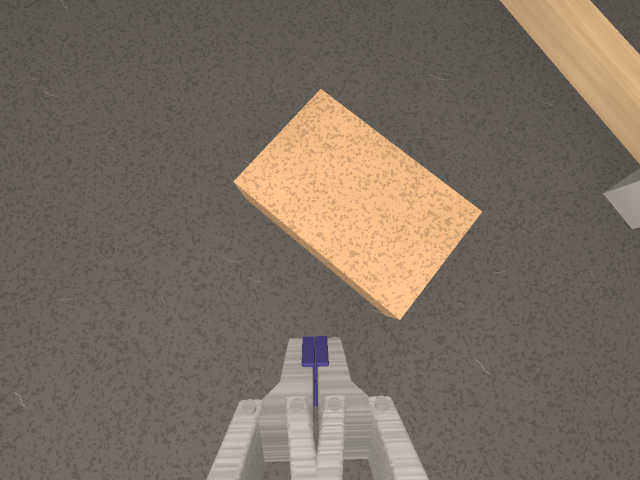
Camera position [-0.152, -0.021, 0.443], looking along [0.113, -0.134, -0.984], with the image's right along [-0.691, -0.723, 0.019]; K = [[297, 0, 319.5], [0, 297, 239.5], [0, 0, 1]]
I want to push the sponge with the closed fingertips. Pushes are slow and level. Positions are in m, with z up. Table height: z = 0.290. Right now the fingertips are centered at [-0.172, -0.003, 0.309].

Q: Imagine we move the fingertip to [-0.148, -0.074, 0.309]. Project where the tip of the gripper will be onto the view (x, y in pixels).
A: [390, 206]

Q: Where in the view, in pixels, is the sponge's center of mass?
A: [353, 205]

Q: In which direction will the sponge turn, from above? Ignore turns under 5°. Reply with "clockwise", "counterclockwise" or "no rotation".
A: counterclockwise
